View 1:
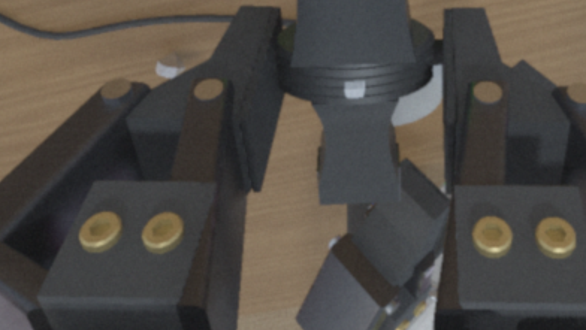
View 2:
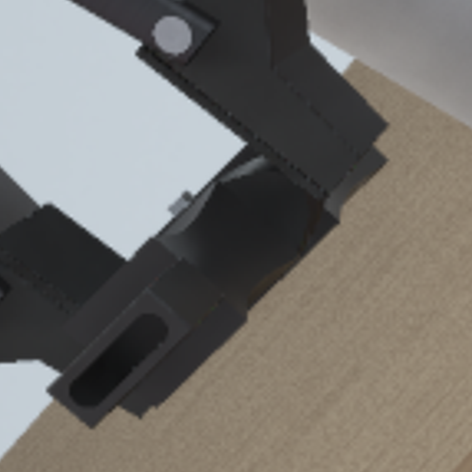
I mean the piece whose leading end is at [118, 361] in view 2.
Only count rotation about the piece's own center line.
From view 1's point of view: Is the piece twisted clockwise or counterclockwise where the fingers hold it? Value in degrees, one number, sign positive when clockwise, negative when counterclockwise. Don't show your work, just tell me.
-5

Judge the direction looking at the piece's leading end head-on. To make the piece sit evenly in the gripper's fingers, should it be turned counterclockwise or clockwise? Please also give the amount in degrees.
counterclockwise, 5 degrees

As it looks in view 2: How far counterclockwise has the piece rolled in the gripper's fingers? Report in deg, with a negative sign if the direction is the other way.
-5

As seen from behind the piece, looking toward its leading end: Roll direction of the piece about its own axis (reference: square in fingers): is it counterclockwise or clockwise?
counterclockwise

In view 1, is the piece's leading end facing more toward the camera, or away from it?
away
